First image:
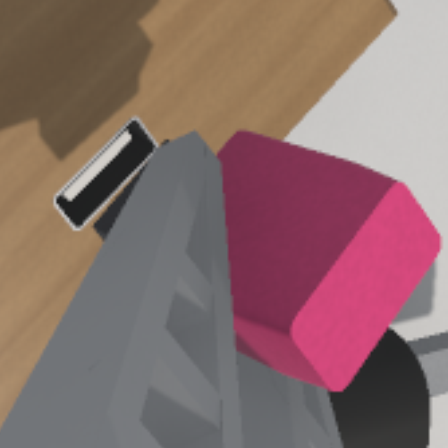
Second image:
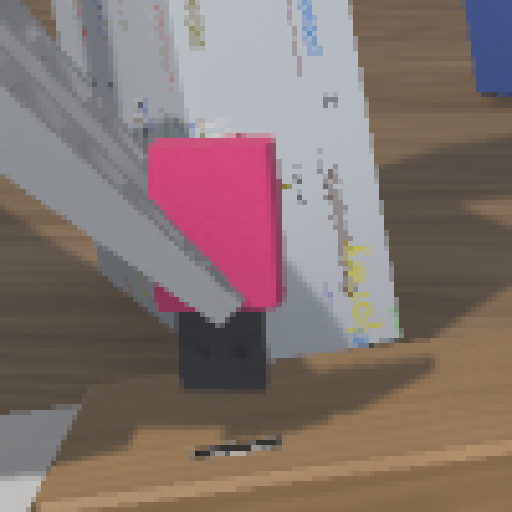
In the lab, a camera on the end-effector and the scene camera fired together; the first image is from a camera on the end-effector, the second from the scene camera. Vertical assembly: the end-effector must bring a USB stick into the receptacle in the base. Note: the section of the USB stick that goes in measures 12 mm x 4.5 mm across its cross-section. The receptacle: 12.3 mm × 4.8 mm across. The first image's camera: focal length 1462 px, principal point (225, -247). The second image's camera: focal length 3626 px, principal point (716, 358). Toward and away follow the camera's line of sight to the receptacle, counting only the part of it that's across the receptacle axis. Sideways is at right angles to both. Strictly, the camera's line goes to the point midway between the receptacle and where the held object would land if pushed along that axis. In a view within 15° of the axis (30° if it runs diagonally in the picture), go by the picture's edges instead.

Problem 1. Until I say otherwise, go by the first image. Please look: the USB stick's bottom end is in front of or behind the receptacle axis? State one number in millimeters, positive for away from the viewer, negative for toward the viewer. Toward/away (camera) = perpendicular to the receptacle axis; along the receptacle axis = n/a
-1.0
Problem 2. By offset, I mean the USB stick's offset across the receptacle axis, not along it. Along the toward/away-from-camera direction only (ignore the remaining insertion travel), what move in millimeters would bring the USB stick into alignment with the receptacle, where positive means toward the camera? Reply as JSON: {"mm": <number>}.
{"mm": -1.0}
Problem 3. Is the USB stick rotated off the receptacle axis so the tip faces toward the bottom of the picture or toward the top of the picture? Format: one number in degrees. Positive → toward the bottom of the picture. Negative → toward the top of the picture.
7
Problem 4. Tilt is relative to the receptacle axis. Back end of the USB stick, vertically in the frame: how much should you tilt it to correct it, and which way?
7°, down
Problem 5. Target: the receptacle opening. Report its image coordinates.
(106, 173)
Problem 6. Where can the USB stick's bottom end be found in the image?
(140, 195)
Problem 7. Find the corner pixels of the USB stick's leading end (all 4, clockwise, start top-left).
(165, 137), (187, 166), (113, 255), (90, 225)
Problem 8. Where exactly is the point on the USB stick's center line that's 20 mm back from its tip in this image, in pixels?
(259, 242)
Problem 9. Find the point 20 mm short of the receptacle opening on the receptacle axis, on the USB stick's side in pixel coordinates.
(205, 237)
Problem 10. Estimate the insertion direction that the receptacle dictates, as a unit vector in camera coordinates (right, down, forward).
[-0.56, -0.08, 0.83]
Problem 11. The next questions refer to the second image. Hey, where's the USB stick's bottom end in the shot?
(225, 388)
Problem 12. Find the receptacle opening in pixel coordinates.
(236, 448)
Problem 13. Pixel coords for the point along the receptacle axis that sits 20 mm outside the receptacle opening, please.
(213, 312)
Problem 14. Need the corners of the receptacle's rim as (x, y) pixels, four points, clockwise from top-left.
(195, 449), (281, 438), (278, 447), (191, 459)
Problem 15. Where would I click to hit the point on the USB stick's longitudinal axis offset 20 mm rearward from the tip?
(218, 248)
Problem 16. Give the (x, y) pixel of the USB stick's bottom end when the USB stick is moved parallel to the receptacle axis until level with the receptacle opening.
(235, 446)
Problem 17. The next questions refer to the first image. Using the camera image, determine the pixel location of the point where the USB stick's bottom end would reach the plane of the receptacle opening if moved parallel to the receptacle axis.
(99, 169)
